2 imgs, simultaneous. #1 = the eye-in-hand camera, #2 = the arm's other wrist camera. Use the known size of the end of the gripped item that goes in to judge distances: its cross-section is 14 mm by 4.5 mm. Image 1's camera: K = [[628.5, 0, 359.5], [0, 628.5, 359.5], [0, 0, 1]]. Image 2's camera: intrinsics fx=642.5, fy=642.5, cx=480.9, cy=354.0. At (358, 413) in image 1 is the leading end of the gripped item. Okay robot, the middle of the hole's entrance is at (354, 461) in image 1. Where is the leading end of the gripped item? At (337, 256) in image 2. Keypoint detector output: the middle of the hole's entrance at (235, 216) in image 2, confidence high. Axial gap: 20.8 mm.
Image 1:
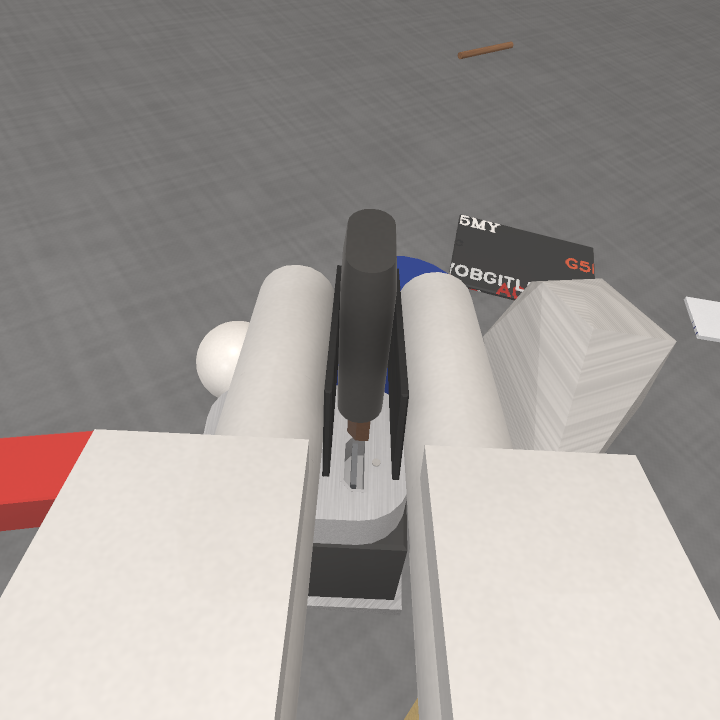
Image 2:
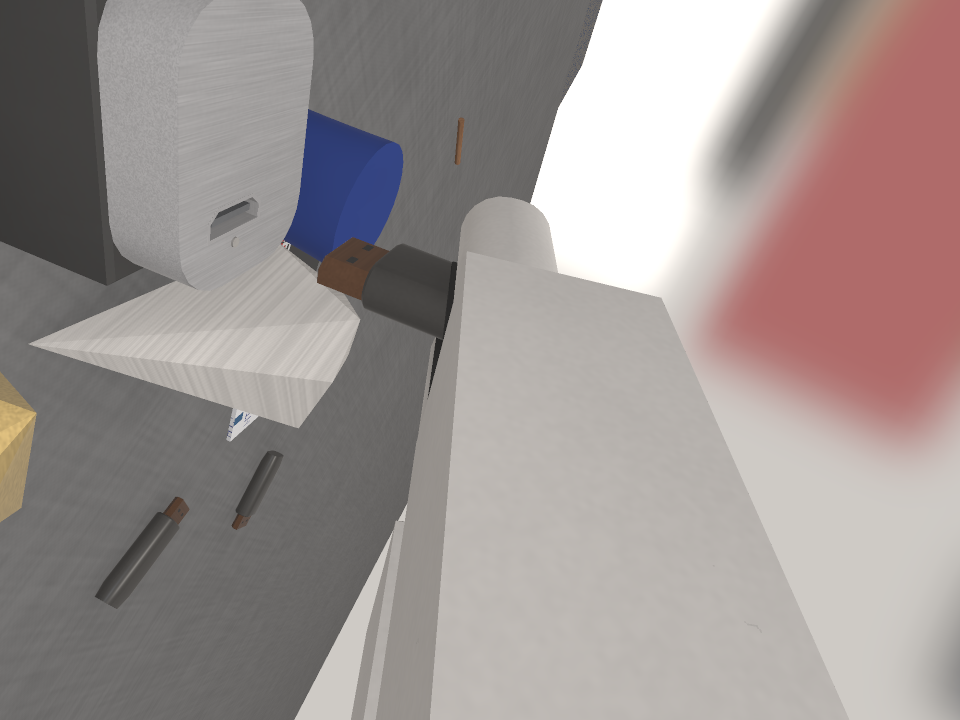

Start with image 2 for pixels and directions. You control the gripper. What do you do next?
It's lined up and straight, so slide it straight in.
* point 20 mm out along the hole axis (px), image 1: (358, 415)
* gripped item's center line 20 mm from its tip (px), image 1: (363, 353)
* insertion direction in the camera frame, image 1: [-0.05, 0.63, 0.78]
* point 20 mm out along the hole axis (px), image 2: (333, 254)
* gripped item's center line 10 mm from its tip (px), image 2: (387, 276)
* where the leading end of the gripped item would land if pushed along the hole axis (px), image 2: (235, 216)
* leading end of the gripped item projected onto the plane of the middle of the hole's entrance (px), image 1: (354, 462)
